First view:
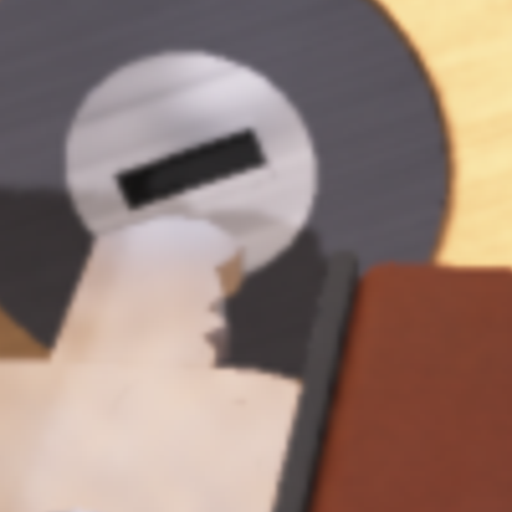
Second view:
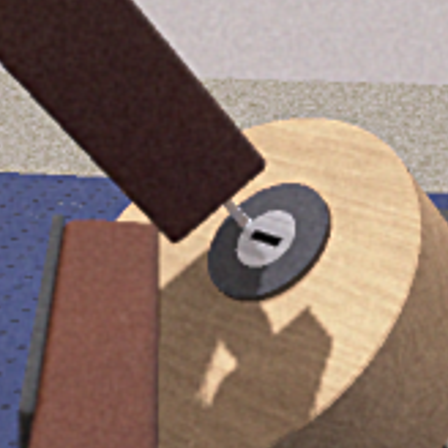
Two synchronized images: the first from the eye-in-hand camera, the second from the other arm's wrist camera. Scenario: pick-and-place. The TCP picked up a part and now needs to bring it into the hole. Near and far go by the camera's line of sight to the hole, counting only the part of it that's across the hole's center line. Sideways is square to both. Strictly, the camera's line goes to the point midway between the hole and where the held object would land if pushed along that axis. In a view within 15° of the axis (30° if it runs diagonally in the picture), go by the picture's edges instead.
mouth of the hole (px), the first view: (190, 169)
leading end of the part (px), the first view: (181, 236)
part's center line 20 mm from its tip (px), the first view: (127, 400)
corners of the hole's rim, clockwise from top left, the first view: (112, 174), (252, 126), (269, 164), (130, 211)
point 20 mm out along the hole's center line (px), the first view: (138, 319)
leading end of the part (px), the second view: (246, 223)
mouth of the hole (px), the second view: (266, 238)
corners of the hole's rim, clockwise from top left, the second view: (255, 229), (283, 238), (276, 247), (249, 238)
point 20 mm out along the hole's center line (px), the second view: (216, 182)
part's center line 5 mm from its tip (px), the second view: (233, 209)
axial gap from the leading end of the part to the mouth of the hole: 7 mm
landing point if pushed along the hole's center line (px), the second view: (263, 242)
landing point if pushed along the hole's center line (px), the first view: (198, 185)
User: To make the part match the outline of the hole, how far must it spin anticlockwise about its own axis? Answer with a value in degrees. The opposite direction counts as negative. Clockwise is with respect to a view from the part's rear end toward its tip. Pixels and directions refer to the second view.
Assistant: 23
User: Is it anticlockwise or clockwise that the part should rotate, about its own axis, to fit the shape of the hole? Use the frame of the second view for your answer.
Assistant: anticlockwise
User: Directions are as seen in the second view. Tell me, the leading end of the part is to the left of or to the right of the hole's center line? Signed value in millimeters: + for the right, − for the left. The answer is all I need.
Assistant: -1
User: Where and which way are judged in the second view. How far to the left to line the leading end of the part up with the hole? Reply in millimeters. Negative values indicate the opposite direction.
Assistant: -1
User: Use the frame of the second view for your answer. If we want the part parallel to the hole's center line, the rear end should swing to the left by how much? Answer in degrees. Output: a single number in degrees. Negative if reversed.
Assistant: 0
